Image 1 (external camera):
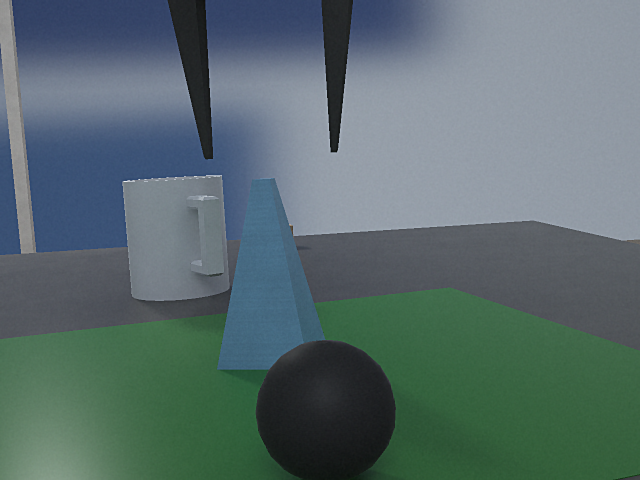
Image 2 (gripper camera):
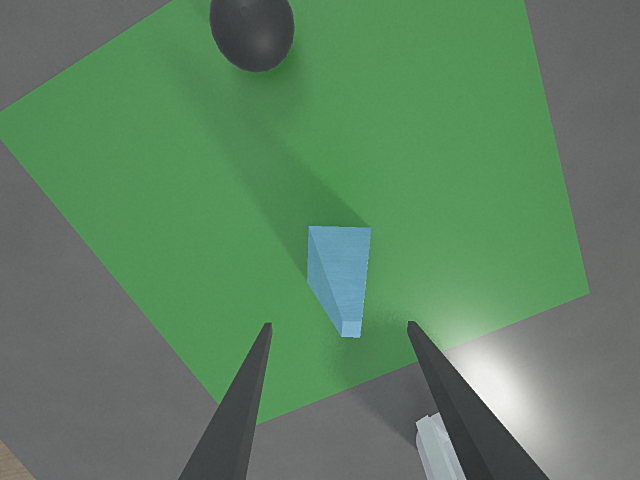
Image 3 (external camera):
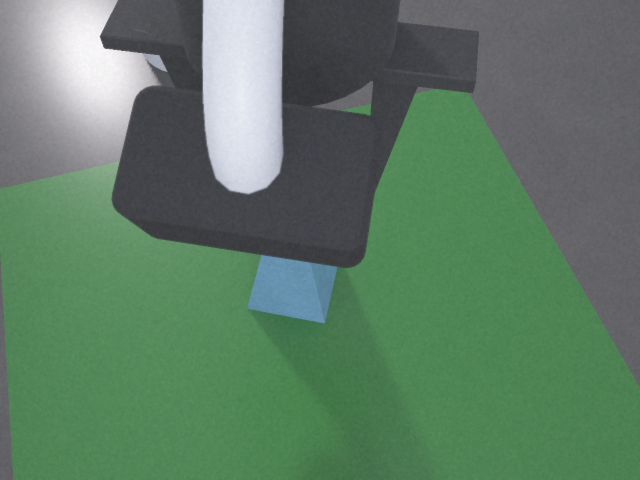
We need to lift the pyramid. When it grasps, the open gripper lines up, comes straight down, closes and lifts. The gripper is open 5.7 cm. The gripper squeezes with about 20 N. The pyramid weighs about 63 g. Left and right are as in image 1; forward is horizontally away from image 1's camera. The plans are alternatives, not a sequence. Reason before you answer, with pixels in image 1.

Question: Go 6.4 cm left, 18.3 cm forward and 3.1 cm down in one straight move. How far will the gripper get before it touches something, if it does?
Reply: Path of the gripper's tip: (270, 155) to (199, 203)
Height above the table: 9.8 cm to 6.7 cm
After 17.8 cm, a finger hits the mug at (157, 180).
Answer: About 17.8 cm

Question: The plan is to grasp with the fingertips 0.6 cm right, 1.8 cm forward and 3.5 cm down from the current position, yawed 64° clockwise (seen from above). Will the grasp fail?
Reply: Open fingertips: (276, 221) and (306, 230)
Their height above the table: 6.3 cm
Way in: clear.
The fingers overlap it by 0.8 cm from their tips.
They meet a corner or a slope.
That's too steep for friction to hold.
Answer: Yes.

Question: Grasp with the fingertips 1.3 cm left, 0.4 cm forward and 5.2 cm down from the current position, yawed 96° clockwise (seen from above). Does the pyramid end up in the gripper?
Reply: Open fingertips: (228, 276) and (269, 257)
Their height above the table: 4.6 cm
Way in: clear.
The fingers overlap it by 4.1 cm from their tips.
Width at the pads: 2.5 cm
Once gripped, the pads press on it about 10° from head-on.
Weight: about 63 g
Center of mass: (271, 303), 0.7 cm horizontally from the middle of where it's gripped
The pads can hold that.
Answer: Yes

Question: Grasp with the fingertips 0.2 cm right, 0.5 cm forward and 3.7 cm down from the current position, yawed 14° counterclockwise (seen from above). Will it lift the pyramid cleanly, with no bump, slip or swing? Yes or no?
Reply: Open fingertips: (220, 238) and (340, 230)
Their height above the table: 6.1 cm
Way in: clear.
The fingers overlap it by 2.7 cm from their tips.
Width at the pads: 2.0 cm
Once gripped, the pads press on it about 15° from head-on.
Weight: about 63 g
Center of mass: (271, 303), 0.6 cm horizontally from the middle of where it's gripped
The pads can hold that.
Answer: Yes
